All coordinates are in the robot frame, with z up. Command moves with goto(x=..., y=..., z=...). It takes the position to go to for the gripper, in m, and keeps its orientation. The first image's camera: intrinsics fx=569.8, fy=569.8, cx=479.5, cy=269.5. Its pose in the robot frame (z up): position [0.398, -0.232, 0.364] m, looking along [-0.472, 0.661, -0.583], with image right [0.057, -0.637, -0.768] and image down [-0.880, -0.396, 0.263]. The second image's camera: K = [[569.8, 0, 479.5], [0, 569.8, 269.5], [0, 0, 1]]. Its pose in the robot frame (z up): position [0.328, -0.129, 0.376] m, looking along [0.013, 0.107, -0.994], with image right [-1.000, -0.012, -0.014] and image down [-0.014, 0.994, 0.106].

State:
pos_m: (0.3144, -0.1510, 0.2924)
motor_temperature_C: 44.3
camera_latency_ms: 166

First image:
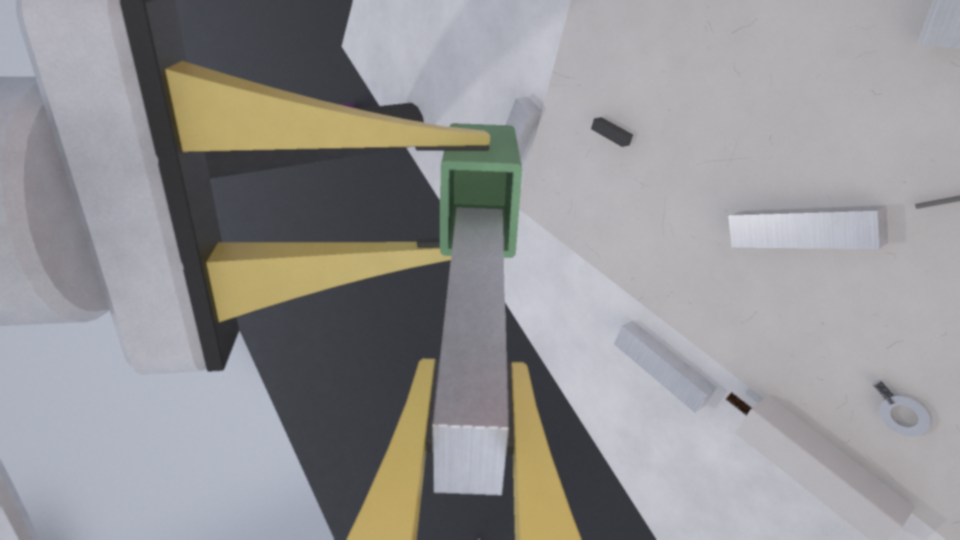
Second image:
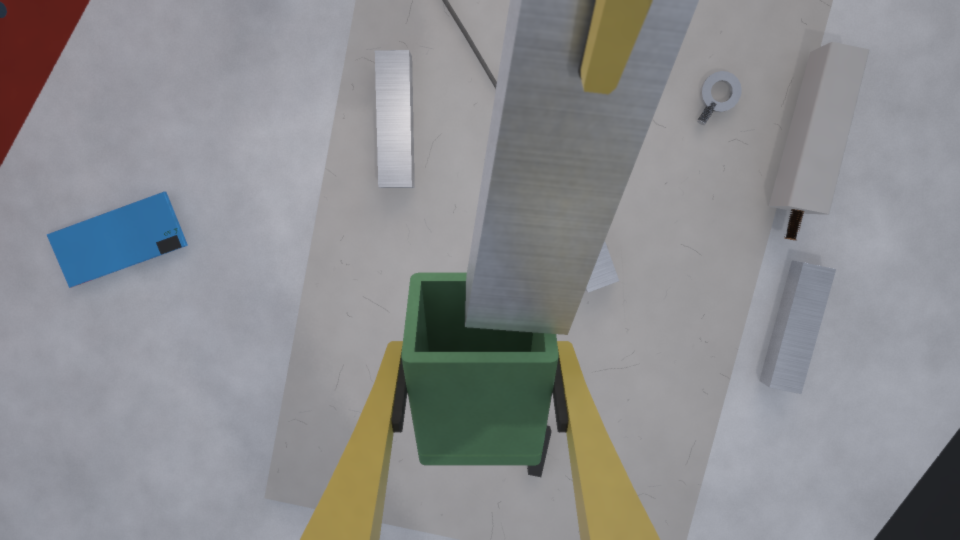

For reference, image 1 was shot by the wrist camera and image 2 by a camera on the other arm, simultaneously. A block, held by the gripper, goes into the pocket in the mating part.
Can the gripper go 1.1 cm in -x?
goto(x=0.3034, y=-0.1510, z=0.2924)

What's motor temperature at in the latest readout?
44.3 C

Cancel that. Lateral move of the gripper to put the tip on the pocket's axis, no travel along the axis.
goto(x=0.3219, y=-0.1509, z=0.2925)
